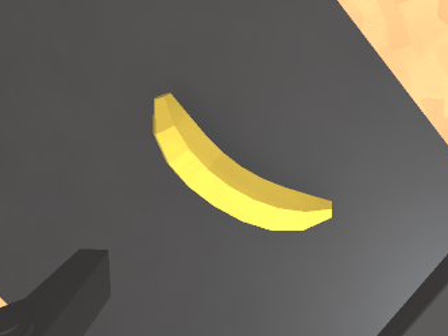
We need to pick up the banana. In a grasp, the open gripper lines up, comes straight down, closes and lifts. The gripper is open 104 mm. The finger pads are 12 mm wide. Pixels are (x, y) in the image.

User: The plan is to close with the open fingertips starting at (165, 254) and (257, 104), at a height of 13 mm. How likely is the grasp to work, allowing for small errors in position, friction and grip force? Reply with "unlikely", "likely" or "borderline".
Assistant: borderline
